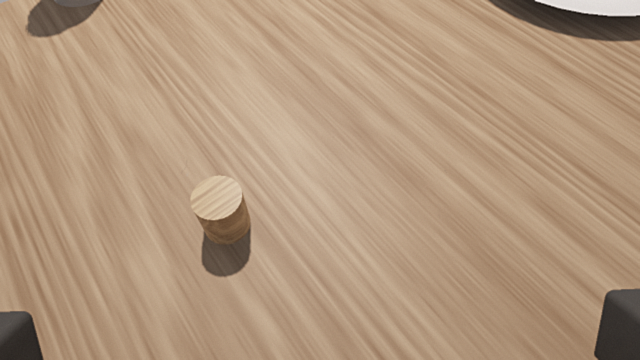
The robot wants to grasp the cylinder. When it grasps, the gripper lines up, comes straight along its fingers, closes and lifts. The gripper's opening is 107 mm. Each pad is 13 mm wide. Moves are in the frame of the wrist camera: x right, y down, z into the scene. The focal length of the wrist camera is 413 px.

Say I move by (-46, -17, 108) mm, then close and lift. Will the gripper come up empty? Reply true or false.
false

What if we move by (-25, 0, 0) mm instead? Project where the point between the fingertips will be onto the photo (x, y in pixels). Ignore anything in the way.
(189, 334)

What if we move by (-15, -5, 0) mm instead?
(241, 307)
